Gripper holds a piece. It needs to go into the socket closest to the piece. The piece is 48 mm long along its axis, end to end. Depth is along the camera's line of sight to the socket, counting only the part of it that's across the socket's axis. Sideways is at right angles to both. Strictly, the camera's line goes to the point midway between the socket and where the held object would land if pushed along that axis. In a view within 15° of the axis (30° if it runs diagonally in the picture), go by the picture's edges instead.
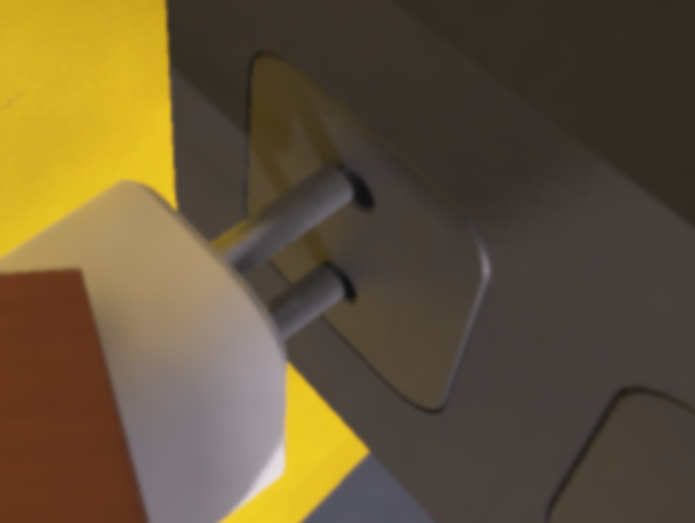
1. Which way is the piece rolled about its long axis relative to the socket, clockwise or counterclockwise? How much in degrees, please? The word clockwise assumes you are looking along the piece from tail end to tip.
Counterclockwise, 3°
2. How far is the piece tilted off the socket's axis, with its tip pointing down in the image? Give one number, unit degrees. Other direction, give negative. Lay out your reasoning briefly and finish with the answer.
Tip at x=336, y=231
20 mm back along its center line: x=194, y=333
If it were straight, that would be at x=194, y=333
The difference has a component of 0.0 px up in the image
At about 10.0 px/mm, that's 0.0 / 10.0 = 0.0 mm
Its tail end leans asin(0.0 / 20) = 0° that way
Final answer: 0
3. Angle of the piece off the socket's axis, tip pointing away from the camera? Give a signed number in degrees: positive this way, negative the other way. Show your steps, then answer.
Tip at x=336, y=231
20 mm back along its center line: x=194, y=333
If it were straight, that would be at x=194, y=333
The difference has a component of 0.0 px away from the camera
At about 2.65 px/mm, that's 0.0 / 2.65 = 0.0 mm
Its tail end leans asin(0.0 / 20) = 0° that way
Final answer: 0
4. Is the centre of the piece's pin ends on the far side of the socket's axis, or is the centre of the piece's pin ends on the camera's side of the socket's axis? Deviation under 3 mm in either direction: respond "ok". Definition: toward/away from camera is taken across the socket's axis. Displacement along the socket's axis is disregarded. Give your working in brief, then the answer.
Tip at x=336, y=231, socket at x=346, y=238
Gap along the axis ≈ 0.2 mm
Pushed straight in, it lands at x=337, y=231
Its miss has a component of 2.4 px away from the camera
Scale that way ≈ 3.84 px/mm
Offset = 2.4 / 3.84 = 0.6 mm
Final answer: ok
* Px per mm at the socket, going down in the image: 9.6
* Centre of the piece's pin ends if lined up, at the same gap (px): x=345, y=239
